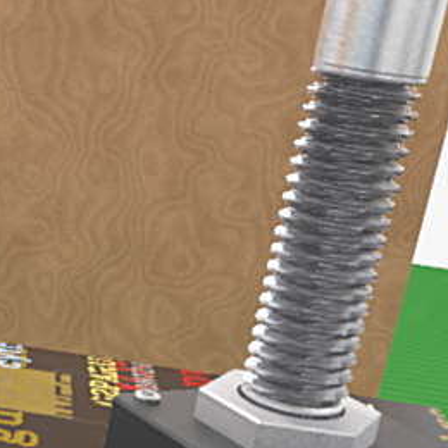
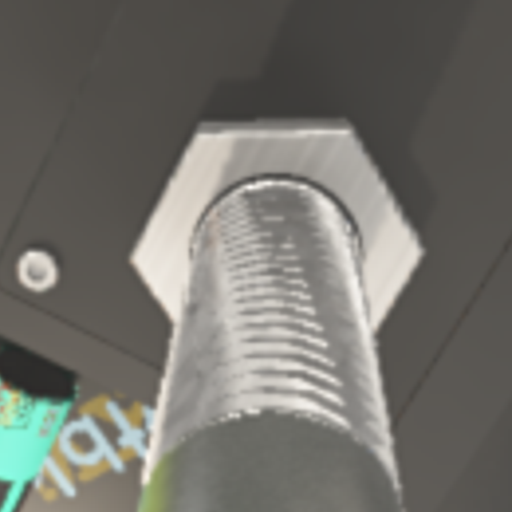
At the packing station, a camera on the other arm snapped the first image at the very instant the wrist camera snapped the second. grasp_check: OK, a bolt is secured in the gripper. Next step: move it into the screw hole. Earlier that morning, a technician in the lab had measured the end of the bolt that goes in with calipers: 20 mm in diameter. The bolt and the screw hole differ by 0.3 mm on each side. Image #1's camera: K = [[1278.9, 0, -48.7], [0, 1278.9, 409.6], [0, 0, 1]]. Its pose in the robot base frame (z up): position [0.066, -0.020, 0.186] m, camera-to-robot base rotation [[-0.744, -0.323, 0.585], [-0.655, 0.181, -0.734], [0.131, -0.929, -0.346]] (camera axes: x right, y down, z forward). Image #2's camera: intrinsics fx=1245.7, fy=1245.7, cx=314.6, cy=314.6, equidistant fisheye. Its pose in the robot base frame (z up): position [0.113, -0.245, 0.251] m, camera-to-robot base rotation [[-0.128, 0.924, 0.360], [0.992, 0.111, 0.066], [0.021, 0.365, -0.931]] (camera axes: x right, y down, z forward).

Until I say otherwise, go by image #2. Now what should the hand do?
It's lined up and straight, so slide it straight in.

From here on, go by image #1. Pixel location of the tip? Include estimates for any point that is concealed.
(291, 399)

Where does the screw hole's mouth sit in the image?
(290, 399)

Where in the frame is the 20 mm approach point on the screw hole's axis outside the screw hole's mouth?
(314, 298)

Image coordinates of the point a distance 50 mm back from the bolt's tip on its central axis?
(354, 134)

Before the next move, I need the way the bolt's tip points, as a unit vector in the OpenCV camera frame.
[-0.13, 0.93, 0.35]

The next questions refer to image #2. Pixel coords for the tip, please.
(276, 257)

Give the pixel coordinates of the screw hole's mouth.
(276, 257)

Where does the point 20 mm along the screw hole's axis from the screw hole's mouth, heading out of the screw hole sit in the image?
(275, 319)

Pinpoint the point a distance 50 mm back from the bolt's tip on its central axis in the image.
(271, 456)

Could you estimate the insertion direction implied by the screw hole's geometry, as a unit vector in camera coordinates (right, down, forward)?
[-0.02, -0.37, 0.93]

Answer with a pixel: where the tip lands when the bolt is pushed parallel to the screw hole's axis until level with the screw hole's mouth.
(276, 256)

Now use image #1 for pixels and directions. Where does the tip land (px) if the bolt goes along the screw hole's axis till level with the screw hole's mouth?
(290, 399)

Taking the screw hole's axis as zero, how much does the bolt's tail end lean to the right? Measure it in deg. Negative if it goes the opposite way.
0
